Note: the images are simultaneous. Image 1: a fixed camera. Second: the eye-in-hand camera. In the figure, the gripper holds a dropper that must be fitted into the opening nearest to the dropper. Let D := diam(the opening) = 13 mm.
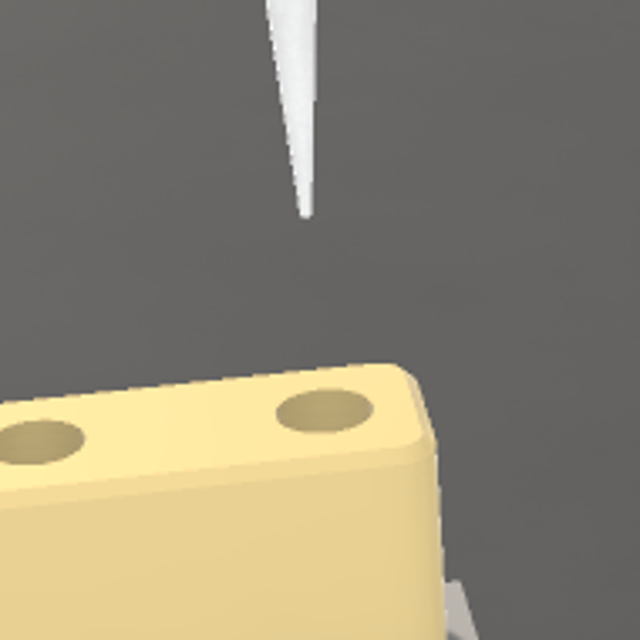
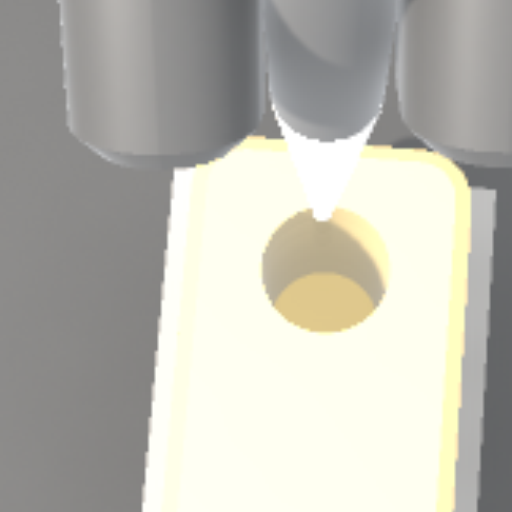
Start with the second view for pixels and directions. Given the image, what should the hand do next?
It's lined up and straight, so push it straight in.
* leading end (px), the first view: [306, 214]
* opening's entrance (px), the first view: [324, 411]
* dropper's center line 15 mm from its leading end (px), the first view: [298, 107]
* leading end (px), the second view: [323, 212]
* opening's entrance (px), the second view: [325, 269]
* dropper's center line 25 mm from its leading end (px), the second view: [325, 133]
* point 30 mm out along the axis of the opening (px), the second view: [327, 200]
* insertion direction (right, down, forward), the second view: [-0.01, 0.18, 0.98]
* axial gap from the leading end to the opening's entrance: 28.2 mm
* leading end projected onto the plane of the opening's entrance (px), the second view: [321, 275]
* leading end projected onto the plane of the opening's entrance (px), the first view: [319, 410]
